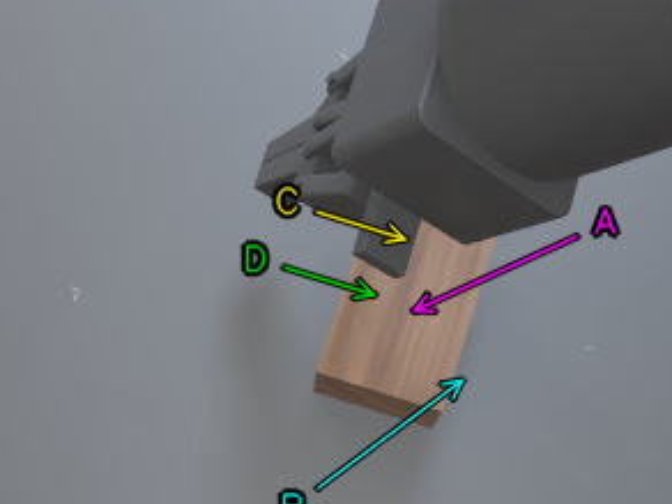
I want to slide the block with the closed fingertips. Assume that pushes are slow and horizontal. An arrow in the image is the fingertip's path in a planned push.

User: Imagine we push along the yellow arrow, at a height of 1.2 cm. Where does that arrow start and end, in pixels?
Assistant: From [316, 211] to [404, 238]

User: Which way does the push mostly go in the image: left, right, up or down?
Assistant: right

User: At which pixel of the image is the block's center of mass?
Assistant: [403, 313]

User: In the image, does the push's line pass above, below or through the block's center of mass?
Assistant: Above it

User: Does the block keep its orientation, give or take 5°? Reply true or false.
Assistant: false
